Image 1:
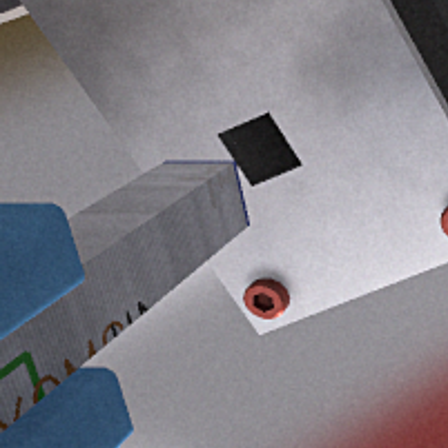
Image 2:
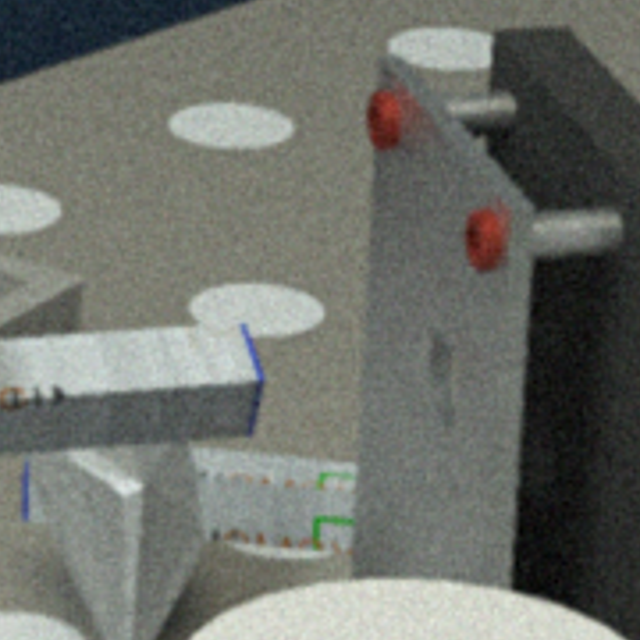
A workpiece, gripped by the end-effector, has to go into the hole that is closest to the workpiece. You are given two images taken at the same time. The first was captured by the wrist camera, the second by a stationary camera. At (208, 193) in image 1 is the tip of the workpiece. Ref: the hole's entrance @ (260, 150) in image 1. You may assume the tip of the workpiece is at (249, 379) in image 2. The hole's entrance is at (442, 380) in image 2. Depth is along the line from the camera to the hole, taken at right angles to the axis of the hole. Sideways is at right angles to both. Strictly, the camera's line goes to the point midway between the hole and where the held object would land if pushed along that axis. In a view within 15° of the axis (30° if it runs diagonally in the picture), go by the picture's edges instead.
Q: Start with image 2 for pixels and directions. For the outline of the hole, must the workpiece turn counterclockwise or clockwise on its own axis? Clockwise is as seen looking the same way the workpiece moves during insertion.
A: Counterclockwise
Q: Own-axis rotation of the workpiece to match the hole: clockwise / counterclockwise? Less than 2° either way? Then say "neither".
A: Counterclockwise
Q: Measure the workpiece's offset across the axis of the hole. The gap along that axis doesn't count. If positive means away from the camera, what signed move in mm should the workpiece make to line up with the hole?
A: -4 mm
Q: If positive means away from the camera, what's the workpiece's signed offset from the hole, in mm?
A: +4 mm
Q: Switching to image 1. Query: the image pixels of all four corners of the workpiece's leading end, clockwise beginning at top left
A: (165, 161), (235, 161), (250, 224), (182, 224)
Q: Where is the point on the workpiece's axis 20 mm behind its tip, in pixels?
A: (106, 265)
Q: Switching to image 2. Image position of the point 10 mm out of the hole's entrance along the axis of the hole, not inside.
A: (354, 387)
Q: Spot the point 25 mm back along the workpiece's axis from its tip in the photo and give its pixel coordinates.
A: (23, 396)
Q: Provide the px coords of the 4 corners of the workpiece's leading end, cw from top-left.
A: (245, 322), (264, 380), (252, 436), (233, 378)
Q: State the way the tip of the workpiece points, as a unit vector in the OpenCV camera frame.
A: [0.96, -0.07, 0.26]
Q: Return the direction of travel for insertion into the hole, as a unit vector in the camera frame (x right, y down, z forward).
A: [0.96, -0.07, 0.26]
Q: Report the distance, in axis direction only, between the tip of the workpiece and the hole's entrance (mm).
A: 21 mm
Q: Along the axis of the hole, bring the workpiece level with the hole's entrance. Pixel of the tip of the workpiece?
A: (432, 365)
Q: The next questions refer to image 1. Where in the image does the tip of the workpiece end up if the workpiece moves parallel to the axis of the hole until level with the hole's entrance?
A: (282, 140)
